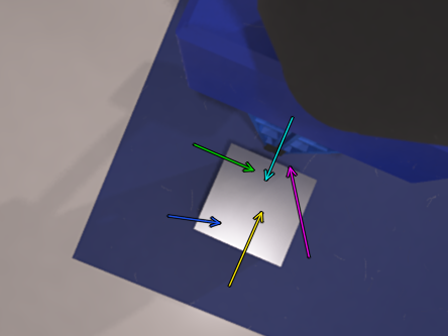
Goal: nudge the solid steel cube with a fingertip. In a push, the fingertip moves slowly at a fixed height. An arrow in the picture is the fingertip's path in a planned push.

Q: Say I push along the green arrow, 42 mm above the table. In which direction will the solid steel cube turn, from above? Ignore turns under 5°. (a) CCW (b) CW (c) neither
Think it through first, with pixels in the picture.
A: The push goes from (194, 144) to (253, 170).
In the picture, it goes mostly right.
The center of mass is at (251, 205).
The push's line passes above the center of mass.
Pushing right, above the center of mass, turns it clockwise.
Answer: b
